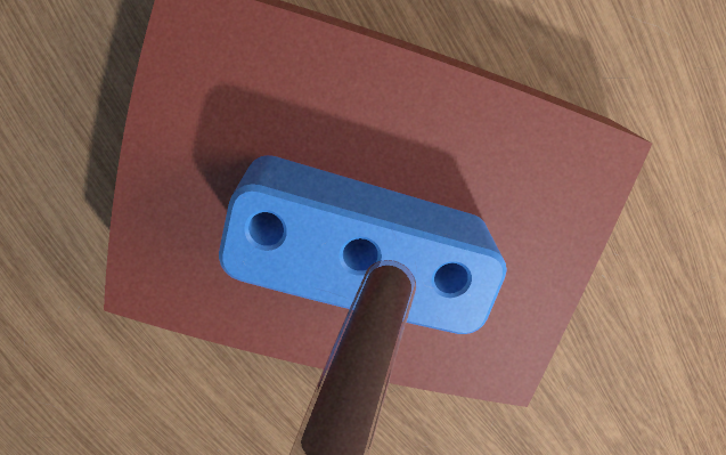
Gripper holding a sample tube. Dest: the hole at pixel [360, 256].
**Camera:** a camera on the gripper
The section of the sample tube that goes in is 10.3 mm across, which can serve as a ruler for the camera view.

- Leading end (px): (391, 280)
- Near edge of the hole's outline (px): (359, 240)
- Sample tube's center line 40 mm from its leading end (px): (337, 433)
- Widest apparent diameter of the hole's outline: 35 px
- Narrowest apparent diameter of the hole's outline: 32 px
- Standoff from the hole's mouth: 0.080 m
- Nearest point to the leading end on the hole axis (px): (366, 412)
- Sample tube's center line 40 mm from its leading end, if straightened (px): (410, 418)
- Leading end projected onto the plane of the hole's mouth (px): (378, 162)

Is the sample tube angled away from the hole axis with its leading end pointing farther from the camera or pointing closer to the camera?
Closer

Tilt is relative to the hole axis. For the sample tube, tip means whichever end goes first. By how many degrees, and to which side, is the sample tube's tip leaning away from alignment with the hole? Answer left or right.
15 degrees, right

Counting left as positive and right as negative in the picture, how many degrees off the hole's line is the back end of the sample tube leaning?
15°

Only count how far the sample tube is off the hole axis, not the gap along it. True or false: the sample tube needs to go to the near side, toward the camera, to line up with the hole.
False

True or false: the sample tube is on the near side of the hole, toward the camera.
True
